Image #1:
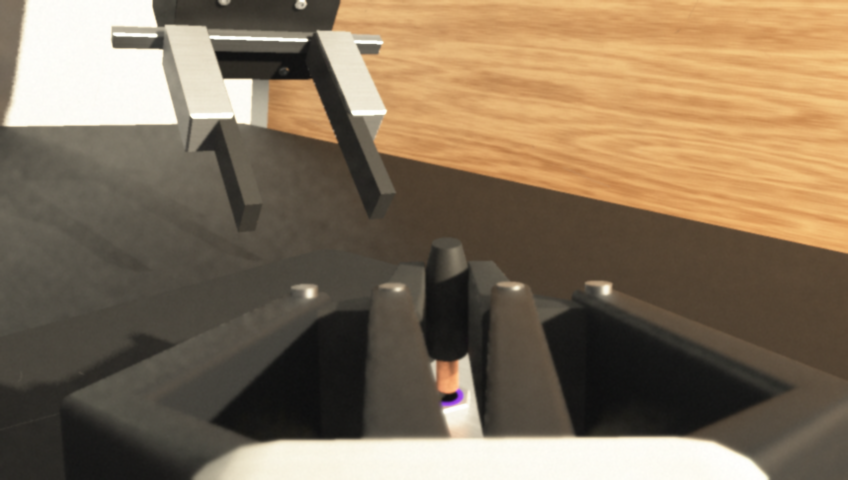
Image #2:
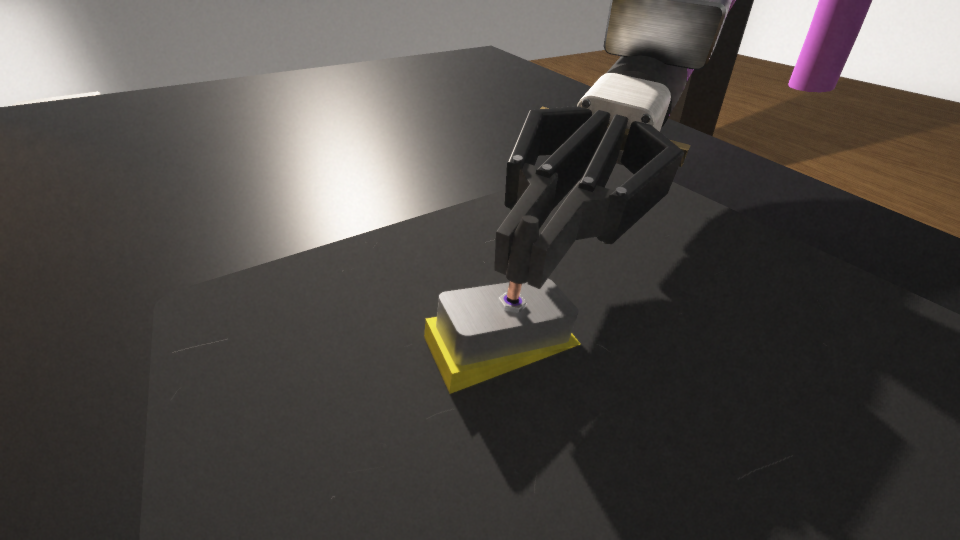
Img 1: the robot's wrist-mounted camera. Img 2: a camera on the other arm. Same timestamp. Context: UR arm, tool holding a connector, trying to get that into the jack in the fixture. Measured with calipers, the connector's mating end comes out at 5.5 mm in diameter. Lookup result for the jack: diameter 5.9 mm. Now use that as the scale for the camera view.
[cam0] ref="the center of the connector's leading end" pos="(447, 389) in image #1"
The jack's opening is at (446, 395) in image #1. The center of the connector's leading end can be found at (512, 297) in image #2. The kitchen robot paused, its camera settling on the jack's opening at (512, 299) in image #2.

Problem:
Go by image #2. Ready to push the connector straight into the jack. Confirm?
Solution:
Yes. It's lined up and straight, so push it straight in.
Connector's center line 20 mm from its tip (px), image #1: (447, 317)
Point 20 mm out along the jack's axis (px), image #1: (445, 324)
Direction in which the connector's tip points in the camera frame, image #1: [0.02, 0.92, 0.39]
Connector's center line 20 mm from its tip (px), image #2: (521, 259)
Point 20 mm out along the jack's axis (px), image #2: (521, 262)
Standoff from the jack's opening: 1.6 mm
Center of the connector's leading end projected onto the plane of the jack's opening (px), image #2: (511, 300)
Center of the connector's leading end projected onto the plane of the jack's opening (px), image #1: (447, 394)
